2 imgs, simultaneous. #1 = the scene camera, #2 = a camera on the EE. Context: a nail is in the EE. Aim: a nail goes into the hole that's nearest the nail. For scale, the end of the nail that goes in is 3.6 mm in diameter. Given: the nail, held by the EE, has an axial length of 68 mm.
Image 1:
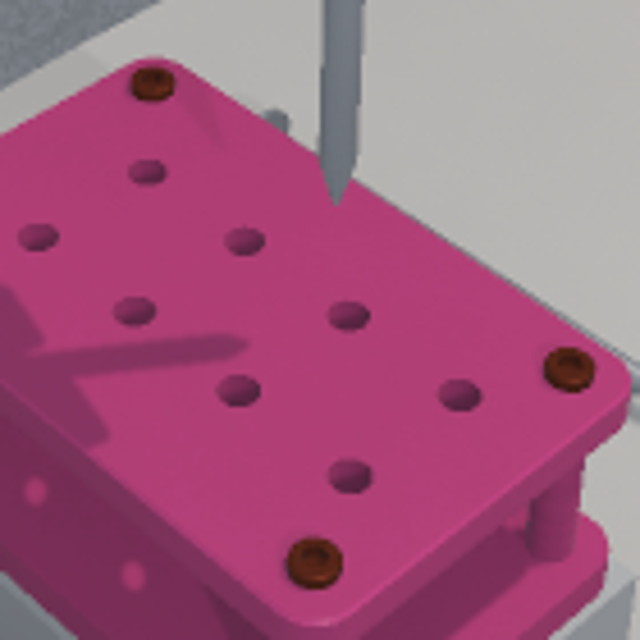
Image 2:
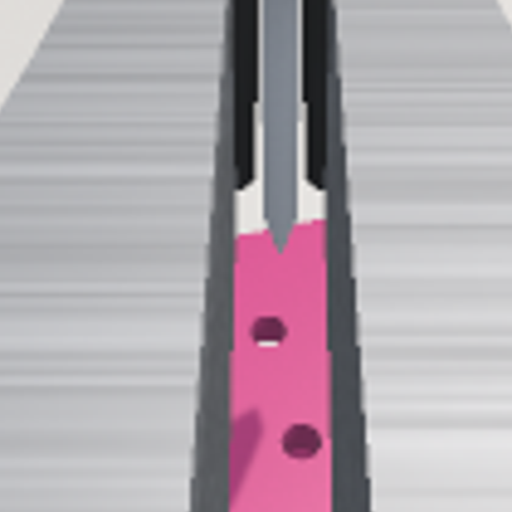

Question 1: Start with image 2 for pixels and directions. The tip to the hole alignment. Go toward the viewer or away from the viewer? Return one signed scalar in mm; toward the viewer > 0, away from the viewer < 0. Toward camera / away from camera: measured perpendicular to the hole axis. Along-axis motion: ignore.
-2.8

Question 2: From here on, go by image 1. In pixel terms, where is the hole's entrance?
(348, 315)

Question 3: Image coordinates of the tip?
(336, 203)

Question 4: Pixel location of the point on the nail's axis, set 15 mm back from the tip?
(341, 75)

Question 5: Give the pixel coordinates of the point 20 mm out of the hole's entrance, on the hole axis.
(355, 157)

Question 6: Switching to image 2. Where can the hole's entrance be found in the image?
(268, 331)

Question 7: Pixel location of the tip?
(280, 250)

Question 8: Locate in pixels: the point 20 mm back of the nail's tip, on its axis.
(280, 110)

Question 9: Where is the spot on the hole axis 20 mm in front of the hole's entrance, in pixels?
(267, 207)

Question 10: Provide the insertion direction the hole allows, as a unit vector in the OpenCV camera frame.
[0.00, 0.83, 0.56]

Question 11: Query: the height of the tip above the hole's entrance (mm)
16.6

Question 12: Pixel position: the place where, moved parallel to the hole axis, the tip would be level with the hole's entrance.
(280, 351)

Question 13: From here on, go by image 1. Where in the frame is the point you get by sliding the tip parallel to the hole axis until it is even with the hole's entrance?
(330, 334)
